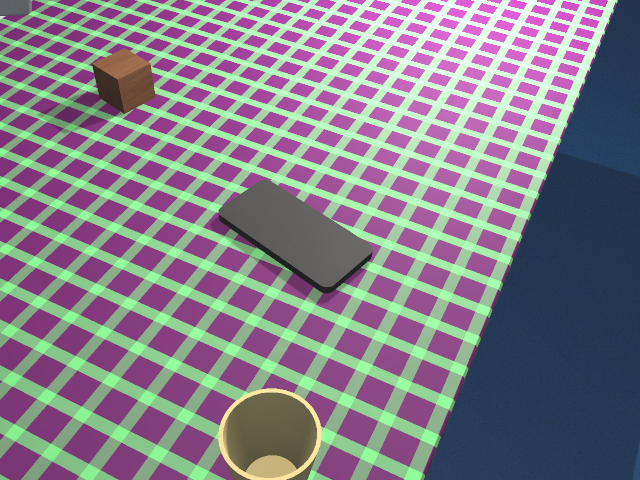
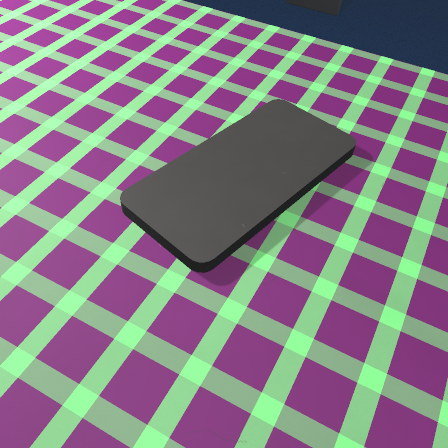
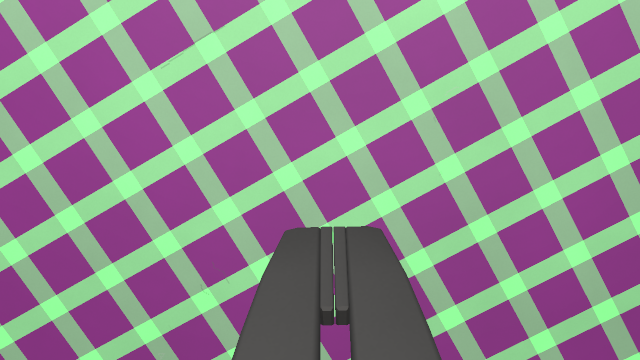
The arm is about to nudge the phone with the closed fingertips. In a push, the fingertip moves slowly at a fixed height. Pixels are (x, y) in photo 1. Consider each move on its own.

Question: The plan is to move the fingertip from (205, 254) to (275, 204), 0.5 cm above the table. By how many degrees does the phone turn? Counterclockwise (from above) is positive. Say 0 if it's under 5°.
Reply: -32

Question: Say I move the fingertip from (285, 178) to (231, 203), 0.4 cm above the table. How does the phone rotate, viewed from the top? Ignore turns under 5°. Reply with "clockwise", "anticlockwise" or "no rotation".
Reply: anticlockwise

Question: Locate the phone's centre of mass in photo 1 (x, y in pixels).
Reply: (294, 232)

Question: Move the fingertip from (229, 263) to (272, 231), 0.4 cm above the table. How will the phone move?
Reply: It slides, and turns clockwise by about 15° (seen from above).

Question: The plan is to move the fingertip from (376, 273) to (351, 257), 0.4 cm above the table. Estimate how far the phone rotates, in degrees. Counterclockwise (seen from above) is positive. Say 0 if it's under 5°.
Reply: 0

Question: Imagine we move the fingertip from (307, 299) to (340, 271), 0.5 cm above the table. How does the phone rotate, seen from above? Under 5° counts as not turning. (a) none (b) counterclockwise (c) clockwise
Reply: b
